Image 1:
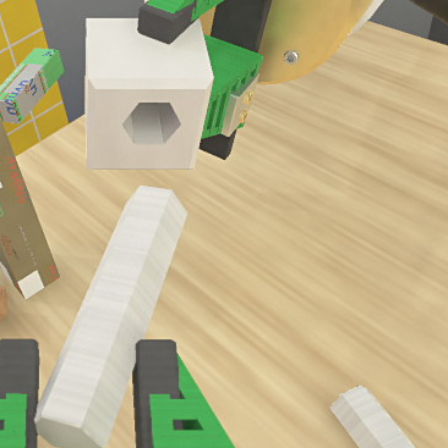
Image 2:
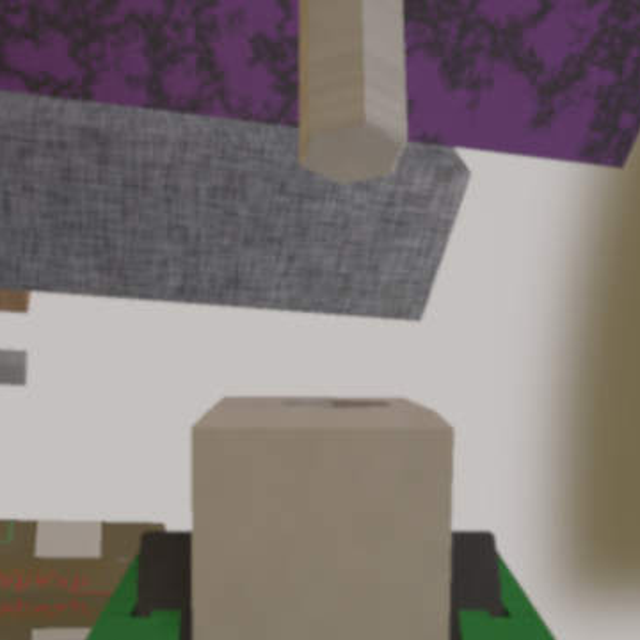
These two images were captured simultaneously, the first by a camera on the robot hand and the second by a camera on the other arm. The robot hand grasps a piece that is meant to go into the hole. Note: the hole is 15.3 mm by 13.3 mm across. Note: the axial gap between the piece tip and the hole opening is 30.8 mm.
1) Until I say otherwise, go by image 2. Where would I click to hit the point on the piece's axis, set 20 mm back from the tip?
(349, 19)

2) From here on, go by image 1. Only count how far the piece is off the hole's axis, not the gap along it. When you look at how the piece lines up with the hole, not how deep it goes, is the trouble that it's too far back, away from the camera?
No

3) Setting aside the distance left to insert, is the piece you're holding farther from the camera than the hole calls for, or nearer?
Nearer

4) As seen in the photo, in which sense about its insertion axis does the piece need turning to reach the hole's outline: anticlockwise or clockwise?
clockwise

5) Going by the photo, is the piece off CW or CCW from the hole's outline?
It's off 7.9° CCW.

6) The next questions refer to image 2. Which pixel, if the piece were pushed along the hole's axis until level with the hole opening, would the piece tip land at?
(349, 402)

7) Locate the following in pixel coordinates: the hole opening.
(336, 403)

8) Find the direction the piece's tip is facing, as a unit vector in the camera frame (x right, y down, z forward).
[0.00, 0.97, -0.24]

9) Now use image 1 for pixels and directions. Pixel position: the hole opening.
(151, 124)

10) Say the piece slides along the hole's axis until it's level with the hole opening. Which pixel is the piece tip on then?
(146, 118)

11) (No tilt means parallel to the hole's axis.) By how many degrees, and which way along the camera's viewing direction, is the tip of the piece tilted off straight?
4.3° away from the camera

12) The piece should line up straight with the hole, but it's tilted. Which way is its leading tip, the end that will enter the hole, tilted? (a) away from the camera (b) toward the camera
a

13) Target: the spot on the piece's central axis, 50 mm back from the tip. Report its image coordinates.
(80, 400)

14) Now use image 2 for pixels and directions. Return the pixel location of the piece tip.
(352, 156)

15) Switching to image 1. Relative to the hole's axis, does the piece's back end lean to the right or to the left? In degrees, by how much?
Left, 20.1 deg

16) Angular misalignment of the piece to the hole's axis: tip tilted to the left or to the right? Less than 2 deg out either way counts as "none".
Right

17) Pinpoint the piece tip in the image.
(156, 206)

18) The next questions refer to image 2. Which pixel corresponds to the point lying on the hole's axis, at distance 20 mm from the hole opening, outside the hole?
(337, 243)

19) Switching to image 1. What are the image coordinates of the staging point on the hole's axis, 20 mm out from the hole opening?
(158, 179)
